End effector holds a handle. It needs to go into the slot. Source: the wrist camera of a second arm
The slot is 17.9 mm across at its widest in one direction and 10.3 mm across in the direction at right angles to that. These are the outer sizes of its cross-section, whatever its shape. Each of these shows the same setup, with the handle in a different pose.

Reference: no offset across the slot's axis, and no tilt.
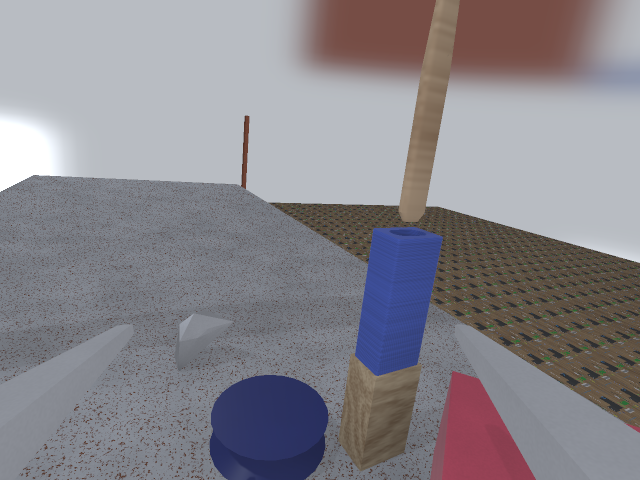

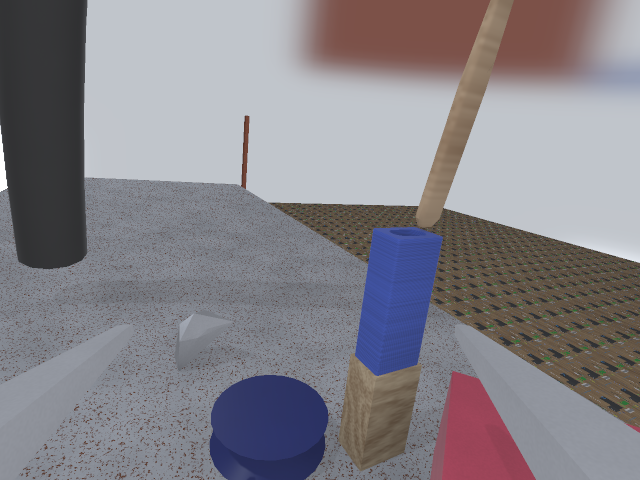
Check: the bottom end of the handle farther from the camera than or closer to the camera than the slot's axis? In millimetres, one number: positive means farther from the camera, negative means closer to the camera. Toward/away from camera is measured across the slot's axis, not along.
10.6
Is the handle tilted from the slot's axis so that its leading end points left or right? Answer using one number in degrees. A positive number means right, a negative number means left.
-8
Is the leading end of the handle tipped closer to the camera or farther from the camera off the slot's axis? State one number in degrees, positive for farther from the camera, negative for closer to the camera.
8
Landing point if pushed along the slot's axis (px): x=423, y=230
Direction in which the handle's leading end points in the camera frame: [-0.19, 0.89, 0.42]
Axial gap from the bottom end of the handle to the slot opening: 2.2 mm

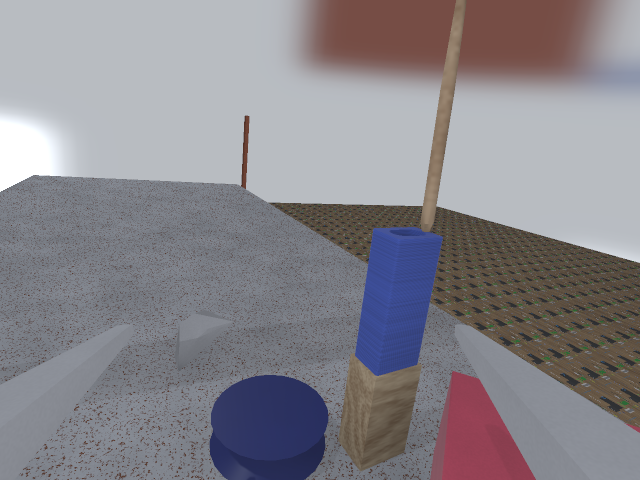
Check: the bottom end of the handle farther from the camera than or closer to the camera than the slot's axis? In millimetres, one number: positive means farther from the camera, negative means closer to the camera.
9.7
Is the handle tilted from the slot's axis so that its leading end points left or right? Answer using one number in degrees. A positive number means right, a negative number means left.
2
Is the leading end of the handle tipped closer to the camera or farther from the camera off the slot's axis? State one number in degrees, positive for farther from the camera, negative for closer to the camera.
-2
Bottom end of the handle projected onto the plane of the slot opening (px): x=425, y=231
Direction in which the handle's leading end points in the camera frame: [-0.08, 0.97, 0.23]
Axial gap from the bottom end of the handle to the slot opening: 0.3 mm
